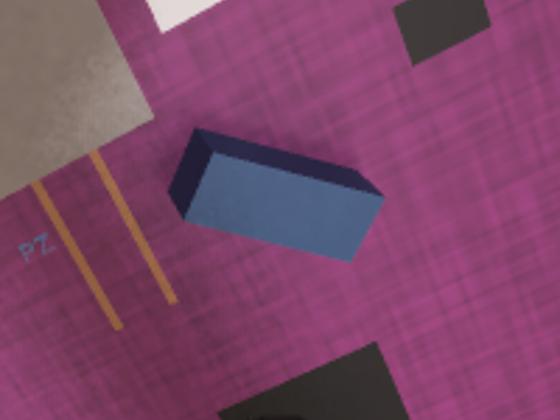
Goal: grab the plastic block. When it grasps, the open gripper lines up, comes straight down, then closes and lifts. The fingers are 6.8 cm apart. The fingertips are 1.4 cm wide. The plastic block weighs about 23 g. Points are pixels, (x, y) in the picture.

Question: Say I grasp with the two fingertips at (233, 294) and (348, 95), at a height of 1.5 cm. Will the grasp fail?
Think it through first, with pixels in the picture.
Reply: Way in: clear.
The fingers overlap it by 0.6 cm from their tips.
Width at the pads: 2.2 cm
Once gripped, the pads press on it head-on.
Weight: about 23 g
Center of mass: (272, 194), 0.3 cm horizontally from the middle of where it's gripped
The pads can hold that.
Answer: No.
